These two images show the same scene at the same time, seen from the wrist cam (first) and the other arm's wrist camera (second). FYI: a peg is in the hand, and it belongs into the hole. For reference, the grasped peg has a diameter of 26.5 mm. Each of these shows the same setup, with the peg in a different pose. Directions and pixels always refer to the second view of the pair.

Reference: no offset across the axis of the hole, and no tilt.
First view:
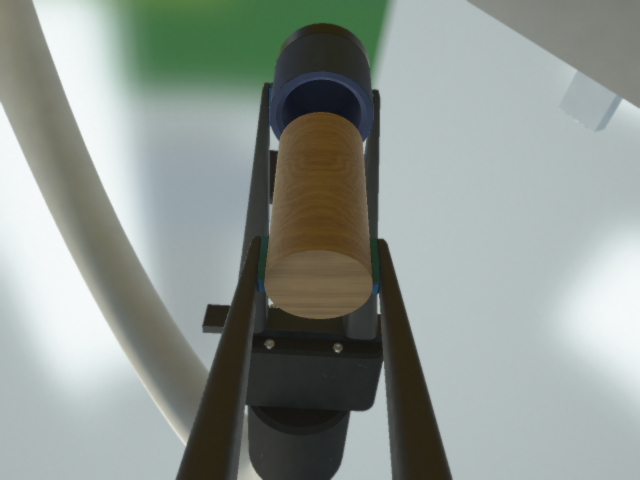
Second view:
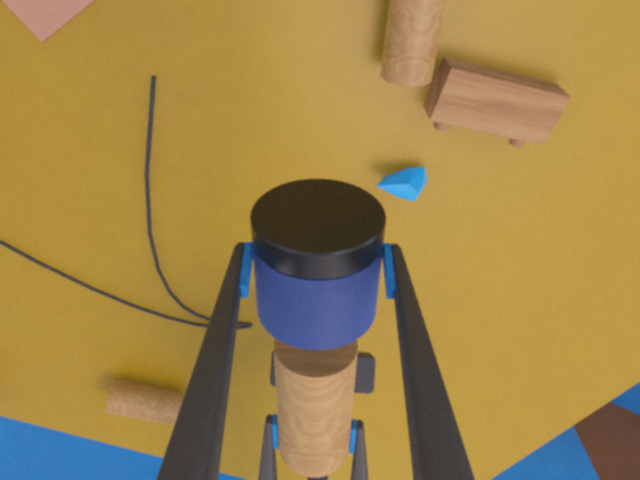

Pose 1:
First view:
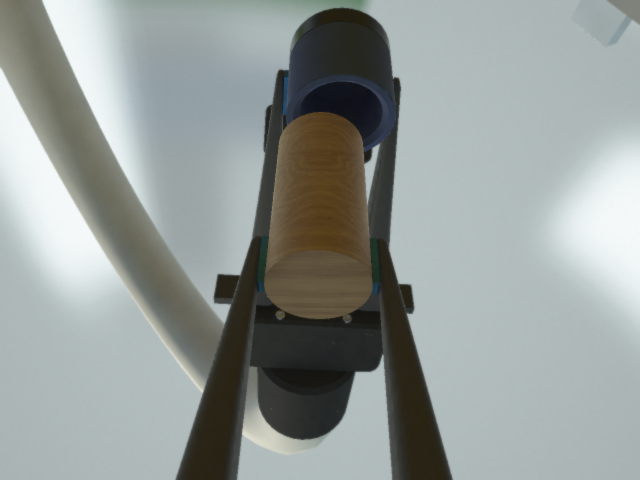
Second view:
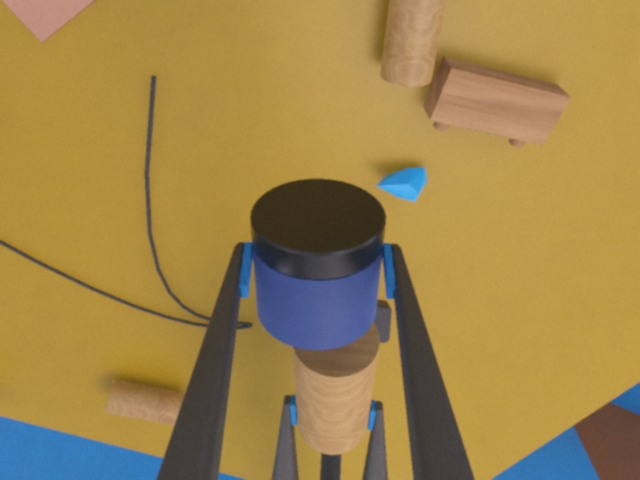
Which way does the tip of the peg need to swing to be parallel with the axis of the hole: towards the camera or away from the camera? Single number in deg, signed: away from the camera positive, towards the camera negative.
10
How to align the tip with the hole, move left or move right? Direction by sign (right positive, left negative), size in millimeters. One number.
-6.1
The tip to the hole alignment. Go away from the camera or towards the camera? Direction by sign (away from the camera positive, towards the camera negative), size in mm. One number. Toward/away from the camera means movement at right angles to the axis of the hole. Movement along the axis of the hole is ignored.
3.2
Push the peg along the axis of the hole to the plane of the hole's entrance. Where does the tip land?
(337, 314)
